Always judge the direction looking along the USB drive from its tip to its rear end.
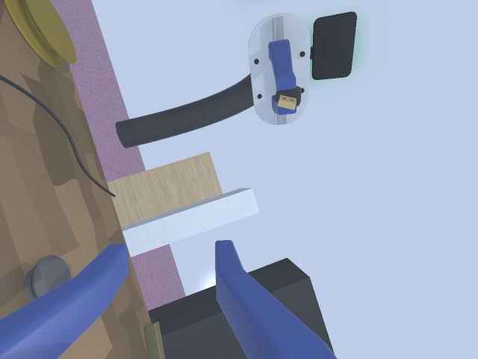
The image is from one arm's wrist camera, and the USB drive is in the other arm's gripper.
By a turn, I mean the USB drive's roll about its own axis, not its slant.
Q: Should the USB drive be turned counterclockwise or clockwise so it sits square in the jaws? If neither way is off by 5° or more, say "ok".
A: Counterclockwise
